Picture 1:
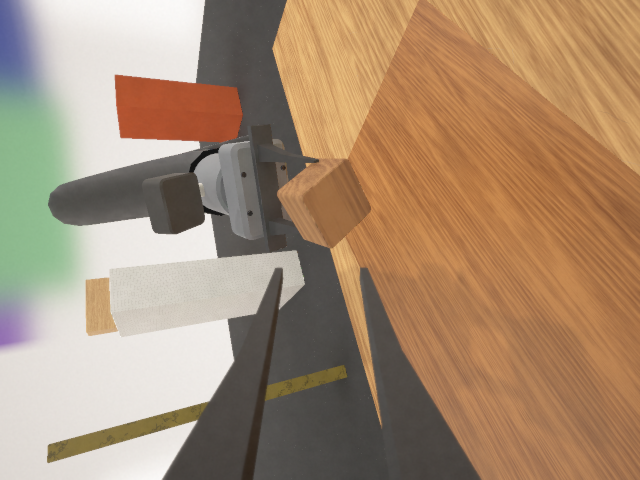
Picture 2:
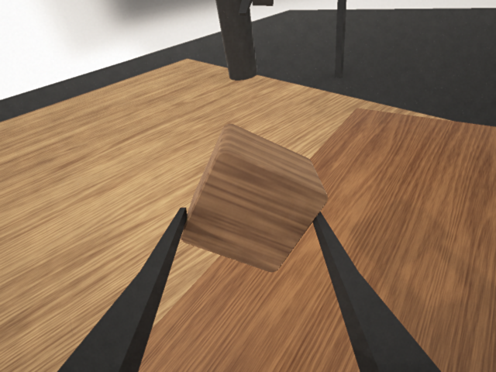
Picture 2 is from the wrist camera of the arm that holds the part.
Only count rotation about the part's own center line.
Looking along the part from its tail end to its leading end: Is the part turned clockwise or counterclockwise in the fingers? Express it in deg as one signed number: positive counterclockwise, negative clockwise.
-25

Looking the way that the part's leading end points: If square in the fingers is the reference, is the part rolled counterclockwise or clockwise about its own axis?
Clockwise
